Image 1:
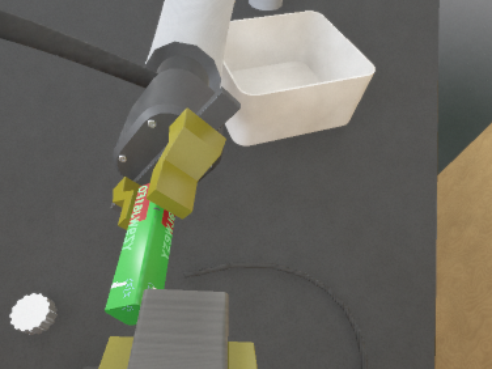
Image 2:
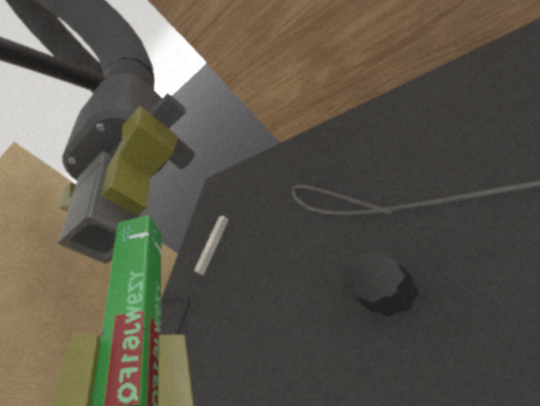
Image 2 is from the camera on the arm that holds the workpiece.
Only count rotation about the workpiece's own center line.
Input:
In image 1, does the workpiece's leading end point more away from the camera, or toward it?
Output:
Toward

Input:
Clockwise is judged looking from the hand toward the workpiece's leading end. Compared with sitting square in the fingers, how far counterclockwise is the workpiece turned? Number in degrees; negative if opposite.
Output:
22
